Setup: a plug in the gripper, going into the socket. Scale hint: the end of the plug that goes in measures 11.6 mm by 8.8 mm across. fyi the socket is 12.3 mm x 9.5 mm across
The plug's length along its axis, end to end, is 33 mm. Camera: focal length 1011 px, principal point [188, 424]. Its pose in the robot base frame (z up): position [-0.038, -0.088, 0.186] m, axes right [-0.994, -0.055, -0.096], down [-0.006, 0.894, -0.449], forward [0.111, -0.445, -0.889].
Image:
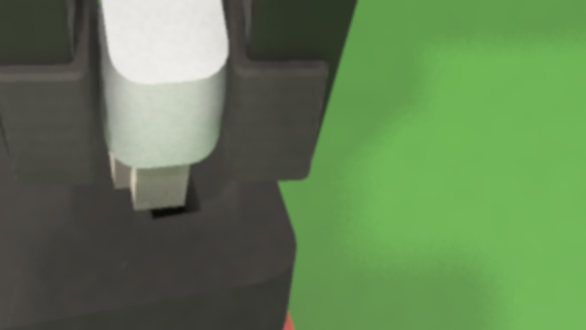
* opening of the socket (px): [168, 183]
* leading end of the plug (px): [153, 168]
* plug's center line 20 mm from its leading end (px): [159, 87]
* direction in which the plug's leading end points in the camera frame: [-0.07, 0.21, 0.97]
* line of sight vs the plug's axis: 27°
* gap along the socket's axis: 11.3 mm
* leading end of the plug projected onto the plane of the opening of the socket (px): [155, 222]
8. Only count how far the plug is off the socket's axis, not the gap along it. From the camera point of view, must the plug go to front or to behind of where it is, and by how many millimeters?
To behind, 7.3 mm
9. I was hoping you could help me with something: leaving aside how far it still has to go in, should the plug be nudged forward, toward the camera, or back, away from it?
back
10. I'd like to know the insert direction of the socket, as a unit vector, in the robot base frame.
[0.09, 0.03, -1.00]
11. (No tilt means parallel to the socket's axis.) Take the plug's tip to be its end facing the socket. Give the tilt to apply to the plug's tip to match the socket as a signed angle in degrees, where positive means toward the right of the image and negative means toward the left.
+4°
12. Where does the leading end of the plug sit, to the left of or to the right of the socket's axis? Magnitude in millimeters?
2.1 mm left
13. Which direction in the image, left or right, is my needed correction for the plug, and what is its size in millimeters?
Right, 2.1 mm
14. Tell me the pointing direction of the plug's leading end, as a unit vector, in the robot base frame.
[0.18, -0.24, -0.95]
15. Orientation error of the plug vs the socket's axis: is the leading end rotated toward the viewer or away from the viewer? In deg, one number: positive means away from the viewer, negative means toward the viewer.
+16
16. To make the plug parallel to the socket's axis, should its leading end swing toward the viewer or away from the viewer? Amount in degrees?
16° toward
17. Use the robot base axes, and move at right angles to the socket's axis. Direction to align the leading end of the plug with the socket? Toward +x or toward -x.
-x
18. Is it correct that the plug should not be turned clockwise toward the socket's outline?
Yes
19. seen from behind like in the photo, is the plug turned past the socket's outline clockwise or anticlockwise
clockwise
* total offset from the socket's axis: 7.6 mm
